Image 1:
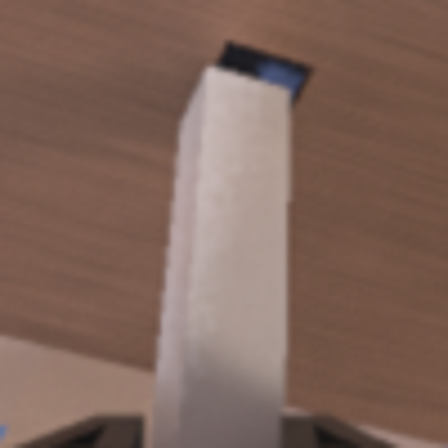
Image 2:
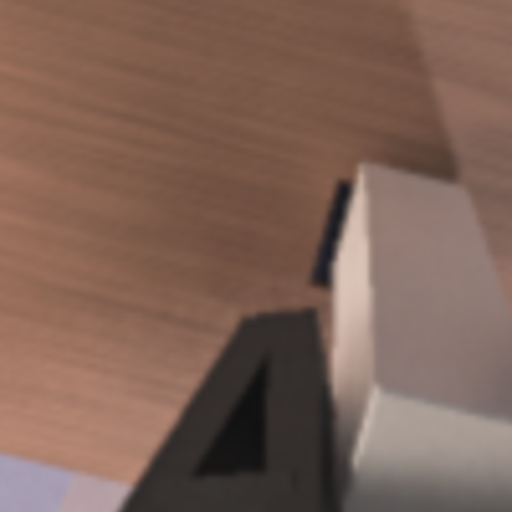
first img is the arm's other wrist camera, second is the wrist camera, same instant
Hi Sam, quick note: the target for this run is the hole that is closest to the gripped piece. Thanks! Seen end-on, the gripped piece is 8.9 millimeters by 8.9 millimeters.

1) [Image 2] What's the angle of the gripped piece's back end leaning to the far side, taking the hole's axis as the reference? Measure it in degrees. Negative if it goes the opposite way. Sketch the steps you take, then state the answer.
If it were straight, the gripped piece would be seen about 15° from end-on
It's seen about 13° from end-on
Its back end leans 15 - 13 = 2° to the near side, so its tip points to the far side
Answer: -2
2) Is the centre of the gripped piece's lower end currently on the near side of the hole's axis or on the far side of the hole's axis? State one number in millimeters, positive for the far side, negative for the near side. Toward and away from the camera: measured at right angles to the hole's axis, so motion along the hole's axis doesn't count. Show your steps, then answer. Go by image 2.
Image 2: tip at [400, 224], hole at [377, 246]
Image 1: tip at [234, 105], hole at [255, 86]
Let g be the gap along the axis, d the offset away from image 2's camera, and s the offset to the right in image 2
s ≈ 2.2 mm
In image 2 it looks -1.6 mm out along the axis: 0.27 g + 0.96 d - 0.03 s = -1.6
In image 1 it looks 2.2 mm out along the axis: 0.67 g - 0.74 d + 0.08 s = 2.2
Solving: g = 1.0 mm, d = -1.9 mm
Answer: -1.9
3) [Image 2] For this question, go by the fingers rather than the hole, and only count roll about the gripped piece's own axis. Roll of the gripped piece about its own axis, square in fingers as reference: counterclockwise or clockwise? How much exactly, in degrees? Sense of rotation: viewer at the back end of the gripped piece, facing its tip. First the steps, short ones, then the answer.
Across its tip, its midline runs from [349, 211] to [450, 237]
Square in the fingers, that would run from [348, 229] to [452, 219]
So it's rolled about 20° clockwise
Answer: Clockwise, 20°
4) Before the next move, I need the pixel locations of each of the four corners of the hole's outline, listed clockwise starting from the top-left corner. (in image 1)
[227, 39], [316, 67], [281, 130], [196, 104]
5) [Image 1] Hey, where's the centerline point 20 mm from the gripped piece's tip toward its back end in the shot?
[225, 255]
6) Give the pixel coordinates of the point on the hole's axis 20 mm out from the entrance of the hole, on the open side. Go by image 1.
[246, 230]
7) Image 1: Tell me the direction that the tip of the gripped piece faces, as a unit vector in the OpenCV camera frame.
[0.02, -0.69, 0.72]
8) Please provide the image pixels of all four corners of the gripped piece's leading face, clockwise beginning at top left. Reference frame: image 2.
[363, 160], [465, 187], [436, 286], [336, 261]
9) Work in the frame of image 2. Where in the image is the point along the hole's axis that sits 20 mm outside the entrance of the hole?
[385, 320]
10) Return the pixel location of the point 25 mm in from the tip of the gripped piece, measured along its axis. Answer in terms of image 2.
[412, 307]
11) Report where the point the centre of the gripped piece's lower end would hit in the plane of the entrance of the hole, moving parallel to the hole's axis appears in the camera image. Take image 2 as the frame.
[399, 221]
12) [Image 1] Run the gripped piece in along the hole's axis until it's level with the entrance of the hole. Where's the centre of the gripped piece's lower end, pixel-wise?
[235, 99]
